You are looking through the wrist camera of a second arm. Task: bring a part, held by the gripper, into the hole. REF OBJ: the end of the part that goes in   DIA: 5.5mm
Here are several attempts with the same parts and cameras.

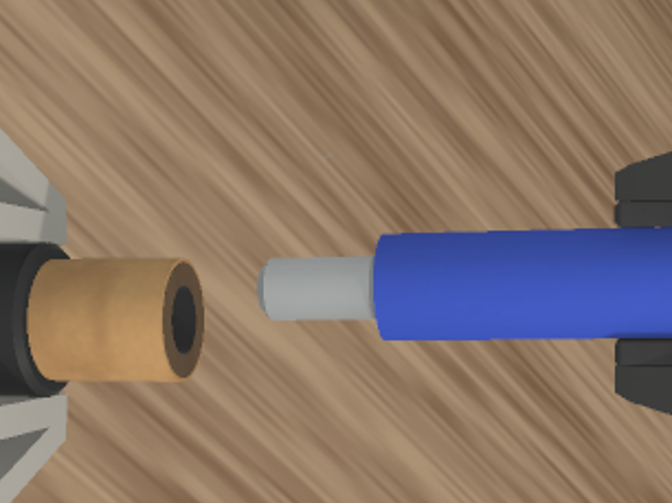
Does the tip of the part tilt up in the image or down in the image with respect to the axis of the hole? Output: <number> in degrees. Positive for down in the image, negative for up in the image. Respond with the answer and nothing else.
1

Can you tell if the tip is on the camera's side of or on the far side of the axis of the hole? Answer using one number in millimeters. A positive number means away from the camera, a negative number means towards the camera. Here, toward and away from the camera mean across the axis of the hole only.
2.9

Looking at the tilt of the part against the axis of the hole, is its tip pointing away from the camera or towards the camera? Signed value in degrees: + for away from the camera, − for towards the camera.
0
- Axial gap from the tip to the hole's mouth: 6.4 mm

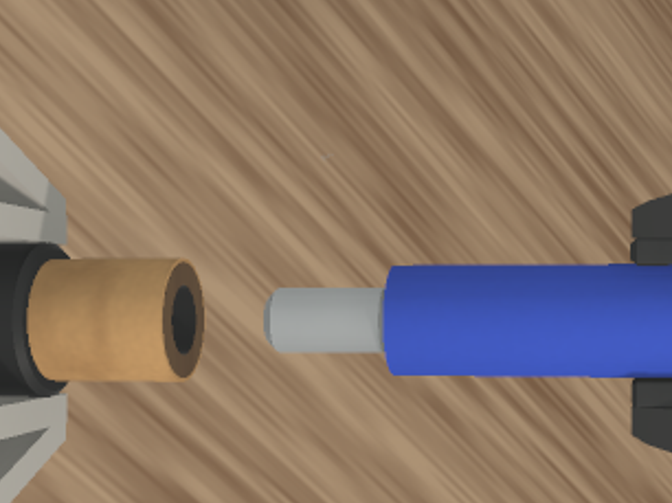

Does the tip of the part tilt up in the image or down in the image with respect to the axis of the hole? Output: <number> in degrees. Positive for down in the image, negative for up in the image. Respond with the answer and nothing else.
0

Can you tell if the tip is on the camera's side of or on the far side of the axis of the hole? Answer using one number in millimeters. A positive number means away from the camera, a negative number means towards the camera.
0.0

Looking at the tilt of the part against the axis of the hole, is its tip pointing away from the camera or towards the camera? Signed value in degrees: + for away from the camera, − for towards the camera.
0
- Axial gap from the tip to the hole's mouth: 7.8 mm
